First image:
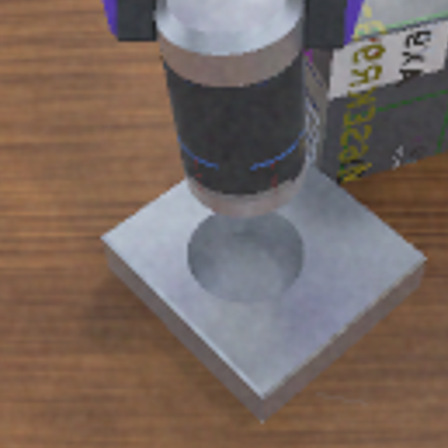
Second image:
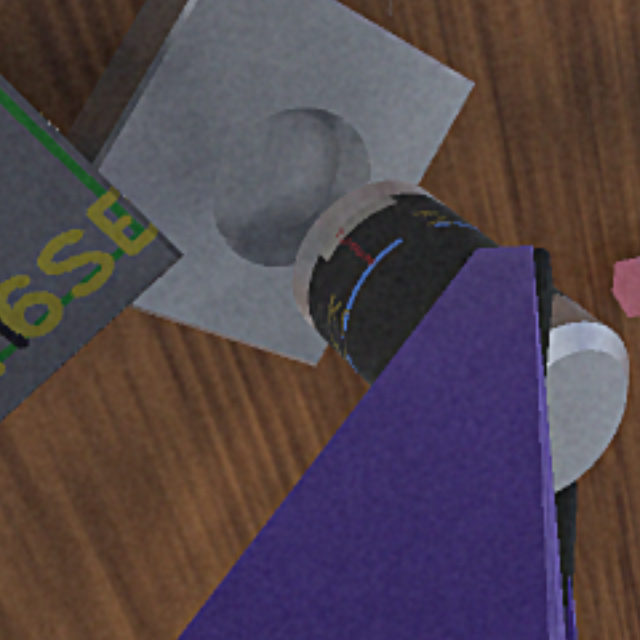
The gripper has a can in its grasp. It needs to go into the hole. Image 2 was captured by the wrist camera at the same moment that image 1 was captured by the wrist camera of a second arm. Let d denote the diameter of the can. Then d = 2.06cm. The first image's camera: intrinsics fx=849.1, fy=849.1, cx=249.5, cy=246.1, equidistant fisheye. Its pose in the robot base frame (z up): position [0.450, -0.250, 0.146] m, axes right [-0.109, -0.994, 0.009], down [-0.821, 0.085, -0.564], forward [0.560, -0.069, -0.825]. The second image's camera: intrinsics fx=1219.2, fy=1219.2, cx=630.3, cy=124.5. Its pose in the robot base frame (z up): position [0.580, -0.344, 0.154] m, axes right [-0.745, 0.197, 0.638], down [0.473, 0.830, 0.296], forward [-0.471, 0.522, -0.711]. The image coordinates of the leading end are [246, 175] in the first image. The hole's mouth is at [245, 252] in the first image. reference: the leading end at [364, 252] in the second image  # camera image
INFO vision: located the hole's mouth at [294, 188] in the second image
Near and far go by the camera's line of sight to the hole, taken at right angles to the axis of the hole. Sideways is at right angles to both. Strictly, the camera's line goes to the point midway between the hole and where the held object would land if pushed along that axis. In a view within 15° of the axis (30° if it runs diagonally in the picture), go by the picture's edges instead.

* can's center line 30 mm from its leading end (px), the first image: [232, 45]
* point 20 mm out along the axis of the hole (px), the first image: [246, 187]
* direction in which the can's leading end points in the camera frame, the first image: [0.06, 0.56, 0.82]
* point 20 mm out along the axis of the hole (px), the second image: [367, 242]
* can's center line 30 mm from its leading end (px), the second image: [507, 376]
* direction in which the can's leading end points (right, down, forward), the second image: [-0.64, -0.36, 0.68]
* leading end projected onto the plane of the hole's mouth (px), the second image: [286, 192]
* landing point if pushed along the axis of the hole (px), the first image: [245, 247]
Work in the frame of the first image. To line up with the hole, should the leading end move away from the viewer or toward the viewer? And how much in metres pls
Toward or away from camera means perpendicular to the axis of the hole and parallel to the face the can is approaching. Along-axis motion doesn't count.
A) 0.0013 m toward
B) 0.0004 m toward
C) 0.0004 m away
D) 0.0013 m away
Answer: A
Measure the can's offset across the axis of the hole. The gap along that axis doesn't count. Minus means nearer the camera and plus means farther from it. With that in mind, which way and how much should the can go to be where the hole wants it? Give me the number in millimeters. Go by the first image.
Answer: -1.3 mm
